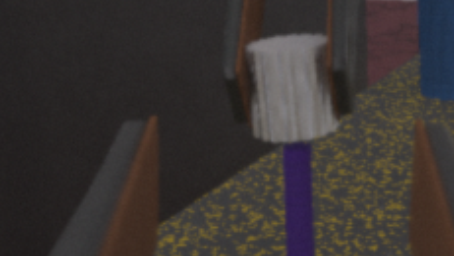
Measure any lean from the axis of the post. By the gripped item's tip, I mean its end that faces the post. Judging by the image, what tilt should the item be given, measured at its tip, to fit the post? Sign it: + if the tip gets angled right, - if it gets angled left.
-4°
